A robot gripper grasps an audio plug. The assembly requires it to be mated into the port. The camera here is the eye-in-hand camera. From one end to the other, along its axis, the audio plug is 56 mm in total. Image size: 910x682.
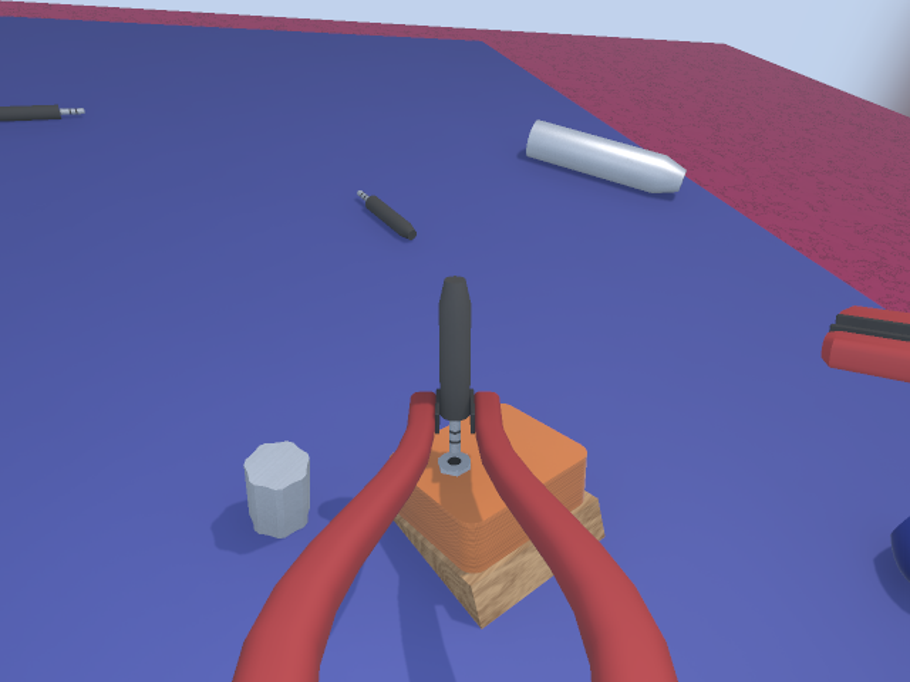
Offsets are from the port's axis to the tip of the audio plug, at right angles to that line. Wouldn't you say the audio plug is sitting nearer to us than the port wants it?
No

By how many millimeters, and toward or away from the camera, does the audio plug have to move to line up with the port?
4 mm toward the camera.

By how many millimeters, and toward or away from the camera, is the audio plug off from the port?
4 mm away from the camera.

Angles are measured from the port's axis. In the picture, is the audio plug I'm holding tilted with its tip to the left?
Yes
